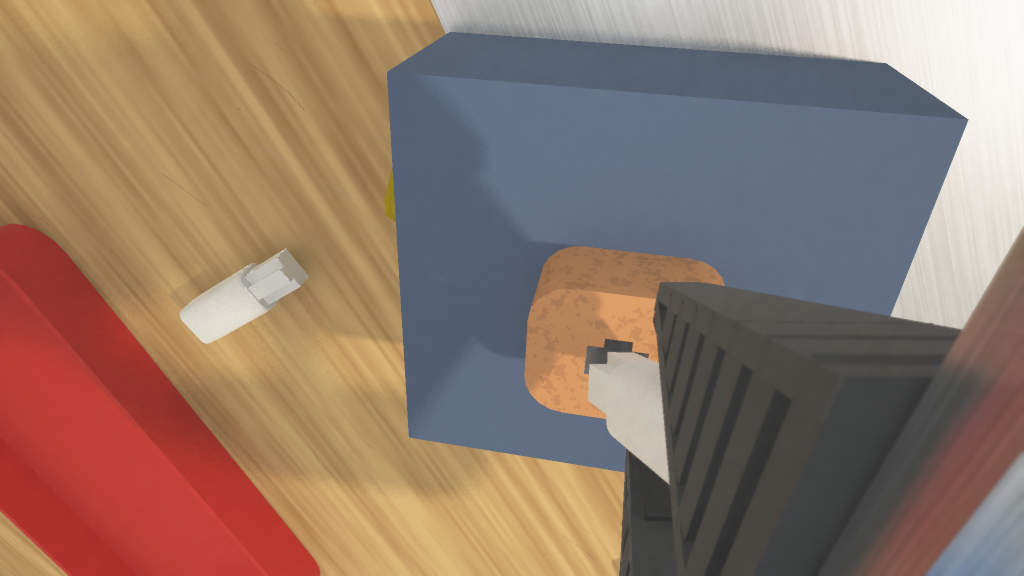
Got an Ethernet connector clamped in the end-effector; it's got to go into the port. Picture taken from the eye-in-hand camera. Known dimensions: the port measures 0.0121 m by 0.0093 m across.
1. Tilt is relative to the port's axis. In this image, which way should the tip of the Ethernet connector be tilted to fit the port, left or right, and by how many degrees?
Right, 20 degrees

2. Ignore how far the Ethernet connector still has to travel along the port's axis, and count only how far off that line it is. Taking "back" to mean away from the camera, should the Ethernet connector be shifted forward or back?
back

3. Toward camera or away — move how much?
3.8 mm away from the camera.

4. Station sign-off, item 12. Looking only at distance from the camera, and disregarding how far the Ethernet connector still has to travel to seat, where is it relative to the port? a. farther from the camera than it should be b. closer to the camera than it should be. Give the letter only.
b

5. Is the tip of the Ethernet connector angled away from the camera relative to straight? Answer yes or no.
yes

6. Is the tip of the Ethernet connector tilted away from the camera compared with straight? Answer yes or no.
yes

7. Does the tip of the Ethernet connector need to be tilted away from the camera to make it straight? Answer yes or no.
no

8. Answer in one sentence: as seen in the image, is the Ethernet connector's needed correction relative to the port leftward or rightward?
Its needed correction is leftward.

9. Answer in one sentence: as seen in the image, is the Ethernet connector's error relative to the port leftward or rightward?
Its error is rightward.
